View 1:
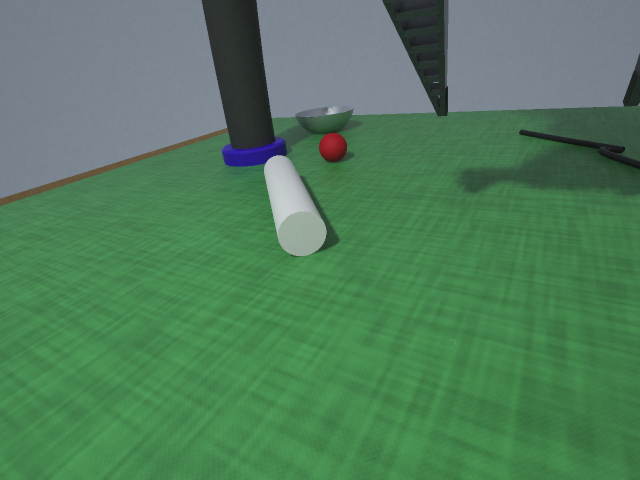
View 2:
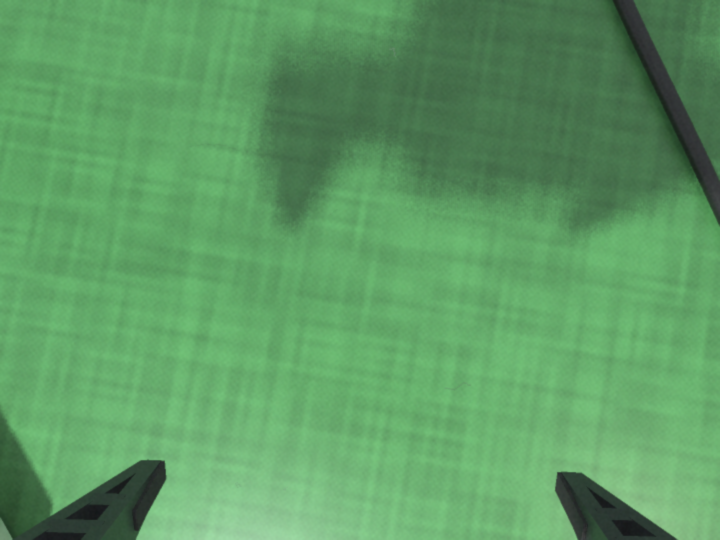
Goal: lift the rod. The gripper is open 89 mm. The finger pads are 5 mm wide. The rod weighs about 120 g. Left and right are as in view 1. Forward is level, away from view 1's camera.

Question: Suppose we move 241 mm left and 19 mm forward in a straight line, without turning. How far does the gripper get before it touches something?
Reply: All the way
